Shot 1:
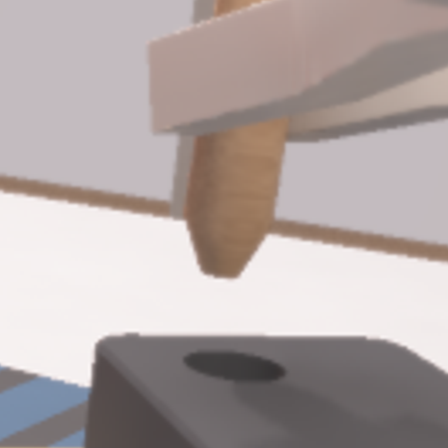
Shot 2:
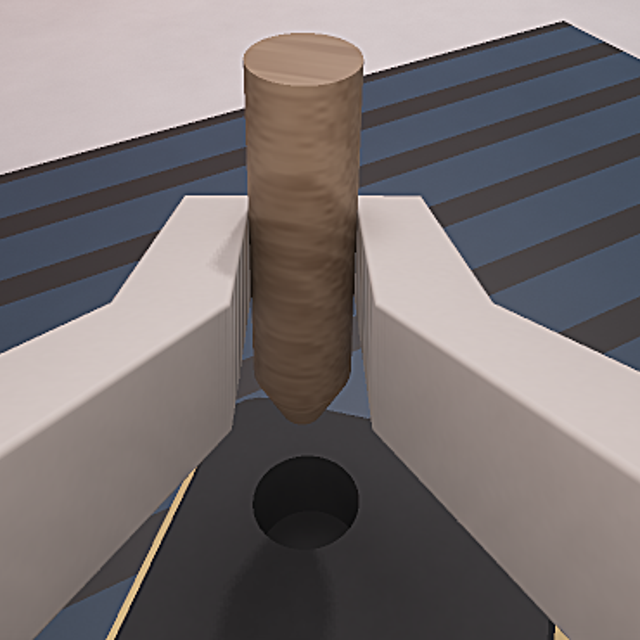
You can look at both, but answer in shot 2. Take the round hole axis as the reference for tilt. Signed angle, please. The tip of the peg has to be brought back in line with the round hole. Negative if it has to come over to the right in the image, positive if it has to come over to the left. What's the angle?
-2.5°
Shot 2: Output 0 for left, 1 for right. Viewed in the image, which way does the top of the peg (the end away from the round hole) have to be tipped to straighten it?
0
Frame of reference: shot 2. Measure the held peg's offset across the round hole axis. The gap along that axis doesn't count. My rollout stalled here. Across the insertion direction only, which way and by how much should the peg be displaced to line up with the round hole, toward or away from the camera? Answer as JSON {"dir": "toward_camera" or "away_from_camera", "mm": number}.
{"dir": "toward_camera", "mm": 4.9}
